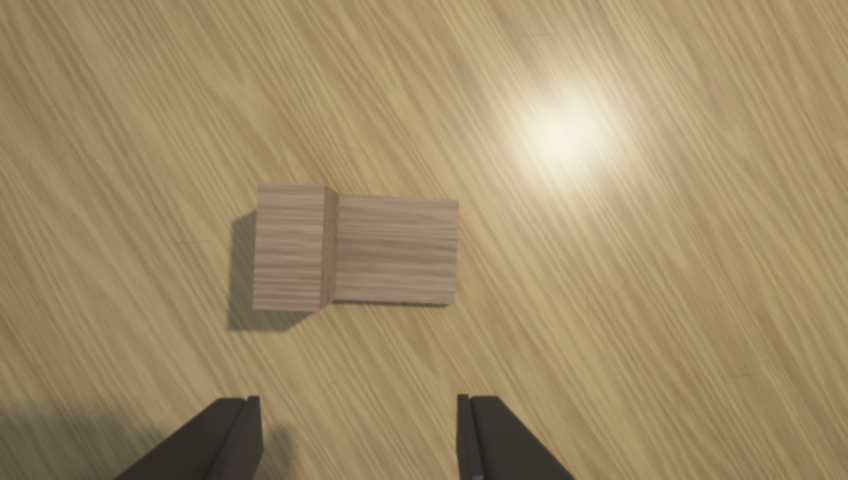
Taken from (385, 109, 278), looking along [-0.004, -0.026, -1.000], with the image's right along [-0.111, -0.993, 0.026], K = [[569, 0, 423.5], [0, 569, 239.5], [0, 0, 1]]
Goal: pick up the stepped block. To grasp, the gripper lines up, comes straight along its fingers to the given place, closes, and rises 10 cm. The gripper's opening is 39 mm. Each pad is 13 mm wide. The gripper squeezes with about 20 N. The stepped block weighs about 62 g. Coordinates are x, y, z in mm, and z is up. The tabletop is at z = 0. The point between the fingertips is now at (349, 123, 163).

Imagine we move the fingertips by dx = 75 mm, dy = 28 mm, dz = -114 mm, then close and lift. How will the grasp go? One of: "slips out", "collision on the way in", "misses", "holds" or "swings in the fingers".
misses

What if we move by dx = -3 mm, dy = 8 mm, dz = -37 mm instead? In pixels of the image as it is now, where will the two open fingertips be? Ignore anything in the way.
(269, 391) and (415, 390)

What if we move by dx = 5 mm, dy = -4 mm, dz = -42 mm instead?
(312, 353) and (454, 352)

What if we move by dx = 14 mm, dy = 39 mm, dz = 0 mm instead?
(61, 378) and (258, 377)

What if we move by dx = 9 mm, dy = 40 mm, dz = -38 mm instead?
(143, 361) and (291, 360)

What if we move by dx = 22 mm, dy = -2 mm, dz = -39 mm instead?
(297, 293) and (441, 292)

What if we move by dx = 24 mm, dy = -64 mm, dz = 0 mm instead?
(564, 266) and (752, 266)

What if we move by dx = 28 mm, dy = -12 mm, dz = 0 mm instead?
(308, 278) and (501, 278)

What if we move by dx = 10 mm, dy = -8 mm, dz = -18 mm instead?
(311, 350) and (479, 349)
